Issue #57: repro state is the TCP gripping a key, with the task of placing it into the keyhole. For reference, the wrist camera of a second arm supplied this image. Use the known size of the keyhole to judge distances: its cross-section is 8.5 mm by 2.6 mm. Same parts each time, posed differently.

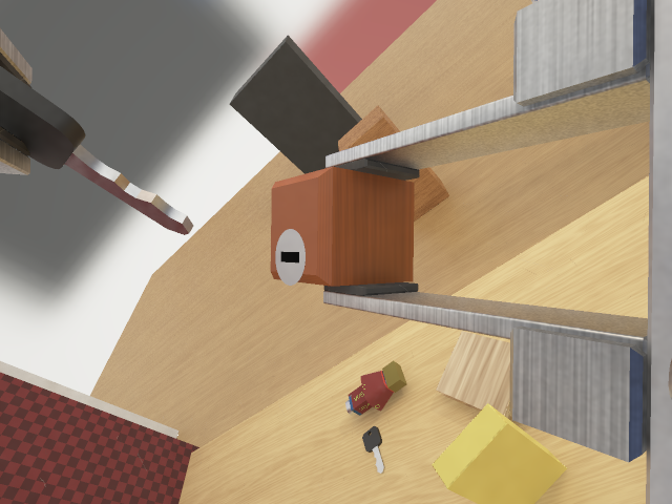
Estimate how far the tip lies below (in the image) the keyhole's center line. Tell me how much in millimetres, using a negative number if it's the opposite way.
-5.5

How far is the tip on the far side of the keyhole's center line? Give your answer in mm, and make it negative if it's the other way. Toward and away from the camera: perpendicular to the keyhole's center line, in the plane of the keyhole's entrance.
2.5

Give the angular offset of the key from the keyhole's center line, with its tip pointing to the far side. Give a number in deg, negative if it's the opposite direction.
0.7

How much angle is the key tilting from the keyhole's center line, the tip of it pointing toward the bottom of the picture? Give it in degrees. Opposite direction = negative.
31.5

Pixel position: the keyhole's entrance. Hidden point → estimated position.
(289, 257)

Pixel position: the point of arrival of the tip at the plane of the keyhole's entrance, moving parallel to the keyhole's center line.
(284, 234)

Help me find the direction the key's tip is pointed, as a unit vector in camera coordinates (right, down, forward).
[0.64, 0.53, 0.56]

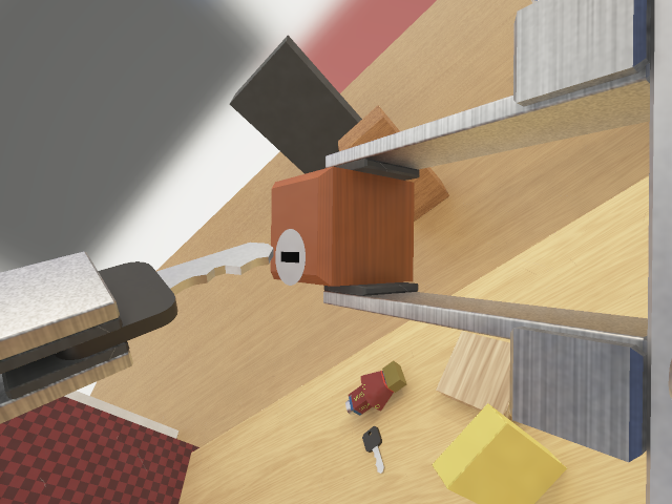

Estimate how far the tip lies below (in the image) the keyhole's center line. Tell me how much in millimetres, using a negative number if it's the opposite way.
-1.8

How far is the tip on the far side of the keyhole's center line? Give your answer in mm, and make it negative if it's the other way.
-2.2

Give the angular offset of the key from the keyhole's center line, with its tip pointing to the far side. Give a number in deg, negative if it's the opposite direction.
-0.6

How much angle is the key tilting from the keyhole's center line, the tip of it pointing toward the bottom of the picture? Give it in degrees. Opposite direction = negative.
-17.7

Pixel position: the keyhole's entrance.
(289, 257)

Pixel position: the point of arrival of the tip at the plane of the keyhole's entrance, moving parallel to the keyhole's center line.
(294, 249)

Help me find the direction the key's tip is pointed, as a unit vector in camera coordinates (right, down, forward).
[0.74, -0.29, 0.60]

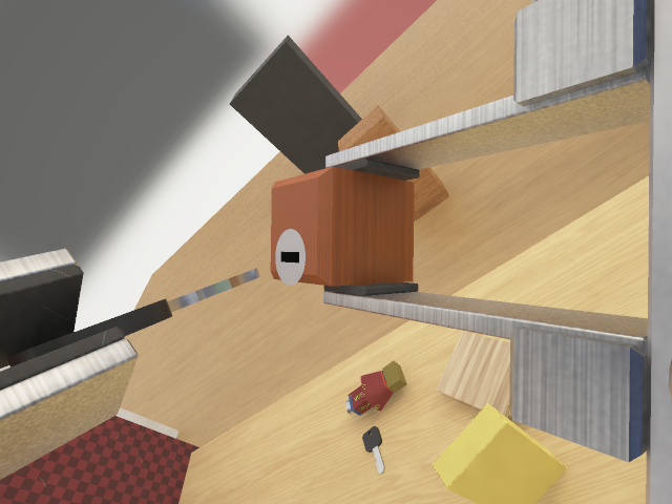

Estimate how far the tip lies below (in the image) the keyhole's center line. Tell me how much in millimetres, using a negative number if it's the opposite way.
3.8

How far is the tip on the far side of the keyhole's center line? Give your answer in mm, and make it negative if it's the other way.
-1.8

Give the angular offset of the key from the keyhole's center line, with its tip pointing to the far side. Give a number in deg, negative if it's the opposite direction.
13.7

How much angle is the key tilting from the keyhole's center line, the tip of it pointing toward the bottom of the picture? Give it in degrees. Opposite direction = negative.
-15.4

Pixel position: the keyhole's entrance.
(289, 257)

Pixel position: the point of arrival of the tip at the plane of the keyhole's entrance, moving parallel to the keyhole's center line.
(293, 272)

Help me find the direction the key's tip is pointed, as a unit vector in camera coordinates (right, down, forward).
[0.57, -0.24, 0.78]

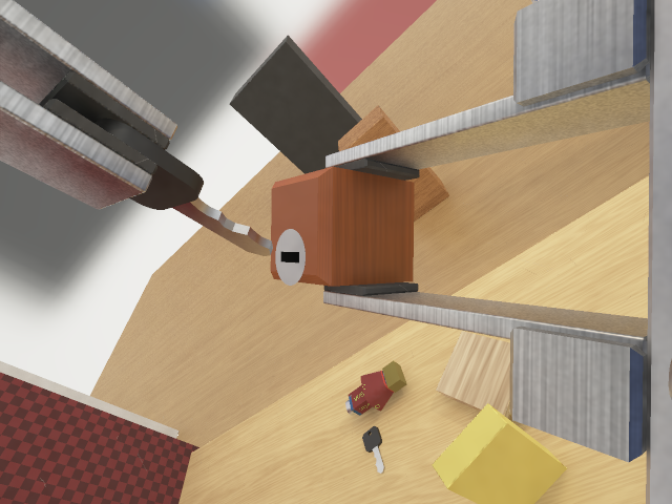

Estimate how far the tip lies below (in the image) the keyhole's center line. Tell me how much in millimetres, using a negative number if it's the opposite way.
-1.2

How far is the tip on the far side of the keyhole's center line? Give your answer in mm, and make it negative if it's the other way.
1.7

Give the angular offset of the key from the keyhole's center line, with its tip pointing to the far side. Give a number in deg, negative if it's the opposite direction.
10.2

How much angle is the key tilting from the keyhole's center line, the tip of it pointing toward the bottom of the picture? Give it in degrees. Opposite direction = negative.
25.3

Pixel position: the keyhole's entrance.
(289, 257)

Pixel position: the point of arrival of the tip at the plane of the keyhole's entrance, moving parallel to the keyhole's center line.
(286, 252)

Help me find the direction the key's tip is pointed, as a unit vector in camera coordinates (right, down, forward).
[0.58, 0.44, 0.69]

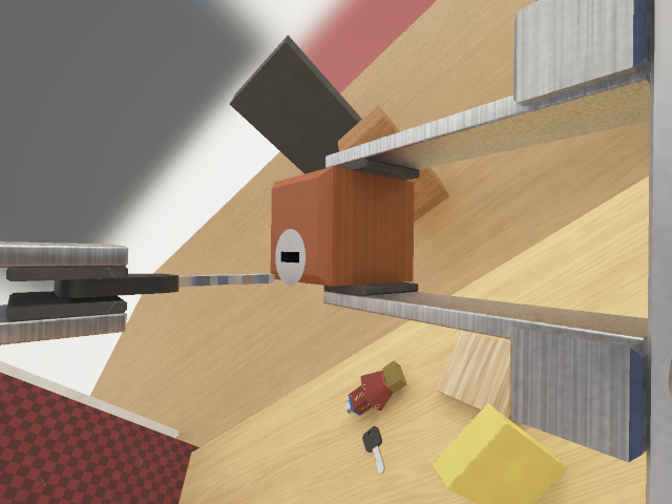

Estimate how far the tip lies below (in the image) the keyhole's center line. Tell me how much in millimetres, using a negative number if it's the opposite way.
5.1

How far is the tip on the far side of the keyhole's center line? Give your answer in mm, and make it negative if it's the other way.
4.1

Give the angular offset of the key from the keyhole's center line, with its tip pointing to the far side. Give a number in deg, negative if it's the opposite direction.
0.0

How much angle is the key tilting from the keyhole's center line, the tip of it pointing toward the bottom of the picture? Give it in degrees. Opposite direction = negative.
0.0

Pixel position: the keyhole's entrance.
(289, 257)

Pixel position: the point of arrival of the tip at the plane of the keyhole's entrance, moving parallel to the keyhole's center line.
(281, 277)

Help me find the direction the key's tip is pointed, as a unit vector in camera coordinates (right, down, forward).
[0.77, 0.01, 0.64]

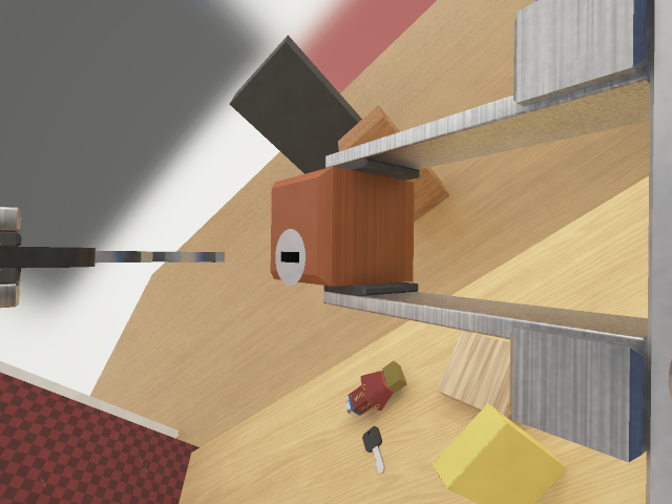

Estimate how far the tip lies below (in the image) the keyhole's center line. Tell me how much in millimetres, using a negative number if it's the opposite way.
0.0

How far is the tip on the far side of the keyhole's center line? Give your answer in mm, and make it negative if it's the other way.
0.0

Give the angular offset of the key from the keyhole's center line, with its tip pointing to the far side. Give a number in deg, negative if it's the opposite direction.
0.0

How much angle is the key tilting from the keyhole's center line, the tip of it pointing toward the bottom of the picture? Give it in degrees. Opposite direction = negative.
0.0

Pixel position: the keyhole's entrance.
(289, 257)

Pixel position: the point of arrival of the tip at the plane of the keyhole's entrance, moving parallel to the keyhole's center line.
(289, 257)

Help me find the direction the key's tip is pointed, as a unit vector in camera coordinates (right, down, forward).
[0.77, 0.01, 0.64]

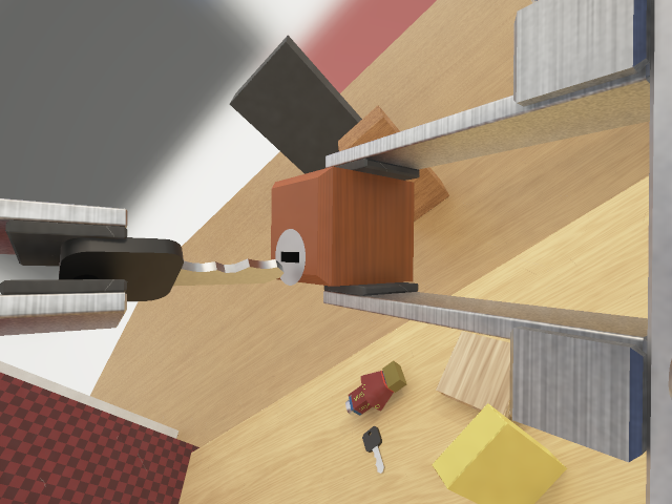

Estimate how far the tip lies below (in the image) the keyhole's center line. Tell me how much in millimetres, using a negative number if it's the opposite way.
3.5

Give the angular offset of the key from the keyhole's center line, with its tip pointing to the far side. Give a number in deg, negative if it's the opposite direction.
-2.3

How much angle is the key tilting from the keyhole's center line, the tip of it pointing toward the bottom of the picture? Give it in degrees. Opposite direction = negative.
0.8

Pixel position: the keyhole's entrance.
(289, 257)

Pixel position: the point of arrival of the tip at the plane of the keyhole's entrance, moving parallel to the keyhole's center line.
(289, 271)

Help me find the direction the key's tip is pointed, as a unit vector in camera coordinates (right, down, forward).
[0.80, 0.03, 0.60]

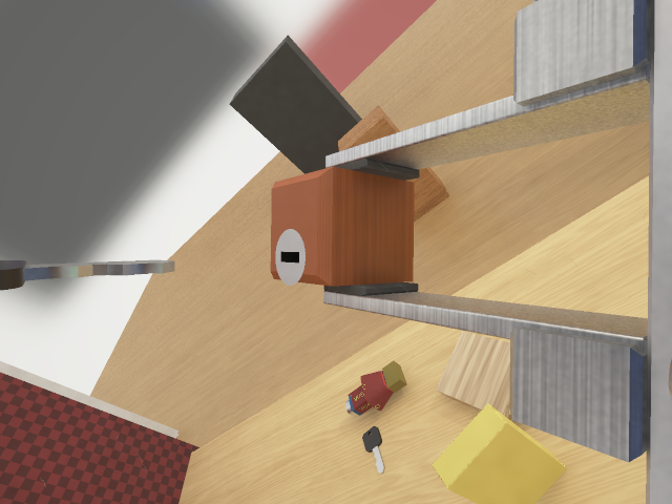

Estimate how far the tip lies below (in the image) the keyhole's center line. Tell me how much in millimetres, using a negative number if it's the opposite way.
1.9

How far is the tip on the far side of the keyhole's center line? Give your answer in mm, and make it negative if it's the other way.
3.7

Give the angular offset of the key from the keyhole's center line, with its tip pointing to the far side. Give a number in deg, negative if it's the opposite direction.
-3.1

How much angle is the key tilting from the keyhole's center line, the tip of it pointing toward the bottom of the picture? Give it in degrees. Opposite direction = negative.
-2.3

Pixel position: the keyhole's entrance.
(289, 257)

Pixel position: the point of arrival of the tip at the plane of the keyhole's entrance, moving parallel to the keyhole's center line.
(282, 264)

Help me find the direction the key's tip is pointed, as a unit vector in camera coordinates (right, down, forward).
[0.80, -0.03, 0.59]
